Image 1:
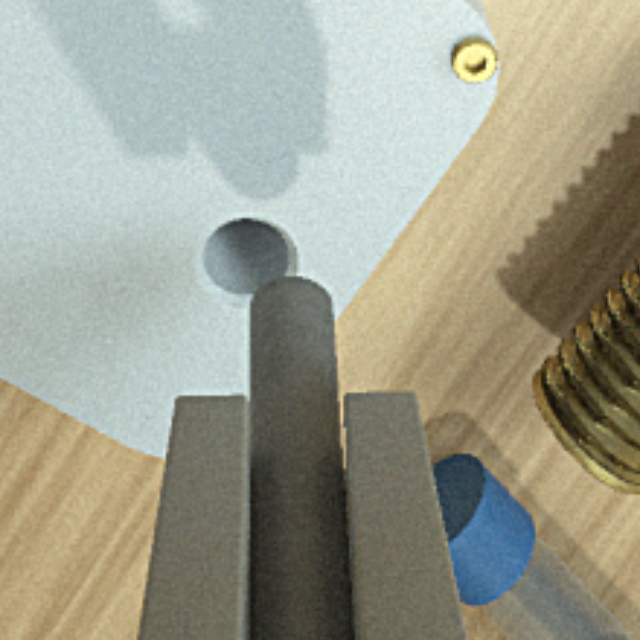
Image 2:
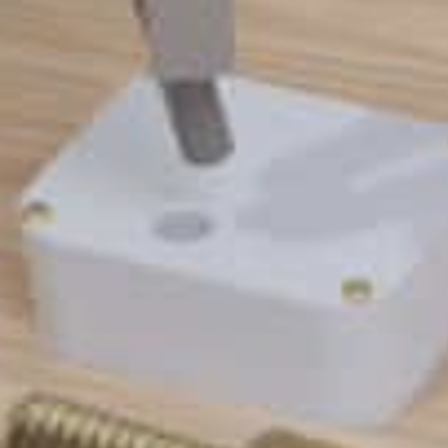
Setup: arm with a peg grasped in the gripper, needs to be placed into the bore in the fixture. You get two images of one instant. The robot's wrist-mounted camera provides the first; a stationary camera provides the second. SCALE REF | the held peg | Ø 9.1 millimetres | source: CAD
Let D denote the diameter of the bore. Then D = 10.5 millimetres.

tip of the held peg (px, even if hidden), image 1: [291, 303]
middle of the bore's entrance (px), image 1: [246, 262]
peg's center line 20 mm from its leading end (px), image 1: [296, 458]
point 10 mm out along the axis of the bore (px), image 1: [245, 315]
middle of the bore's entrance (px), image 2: [181, 222]
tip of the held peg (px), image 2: [209, 153]
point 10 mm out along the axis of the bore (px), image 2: [175, 172]
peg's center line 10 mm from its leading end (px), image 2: [193, 102]
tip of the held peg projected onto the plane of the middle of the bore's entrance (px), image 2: [219, 235]
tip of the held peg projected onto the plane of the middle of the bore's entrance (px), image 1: [289, 218]
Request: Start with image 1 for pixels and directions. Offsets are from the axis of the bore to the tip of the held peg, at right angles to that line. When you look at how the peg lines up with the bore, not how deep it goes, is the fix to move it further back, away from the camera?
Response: Yes
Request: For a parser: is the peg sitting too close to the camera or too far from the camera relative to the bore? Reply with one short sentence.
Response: It is too close to the camera.
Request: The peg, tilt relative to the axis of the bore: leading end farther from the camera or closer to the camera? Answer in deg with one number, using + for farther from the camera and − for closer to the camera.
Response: -9
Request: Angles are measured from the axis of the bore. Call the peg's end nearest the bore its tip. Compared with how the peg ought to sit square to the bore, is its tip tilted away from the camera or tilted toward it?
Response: Toward it
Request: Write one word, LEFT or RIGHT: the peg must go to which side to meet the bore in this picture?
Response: LEFT
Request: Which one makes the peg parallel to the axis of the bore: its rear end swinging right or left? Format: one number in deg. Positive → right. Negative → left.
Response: -1
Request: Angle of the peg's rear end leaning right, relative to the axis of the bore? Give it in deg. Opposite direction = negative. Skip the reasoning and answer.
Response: 1
